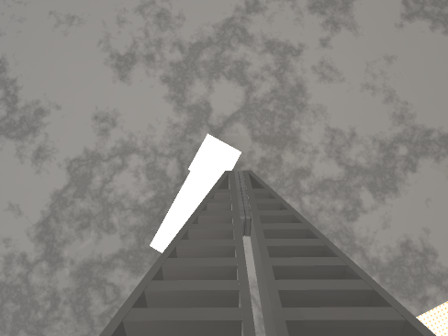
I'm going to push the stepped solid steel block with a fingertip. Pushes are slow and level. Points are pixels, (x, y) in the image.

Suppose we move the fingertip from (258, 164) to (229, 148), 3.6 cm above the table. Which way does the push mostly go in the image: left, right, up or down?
left

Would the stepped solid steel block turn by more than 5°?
Yes.
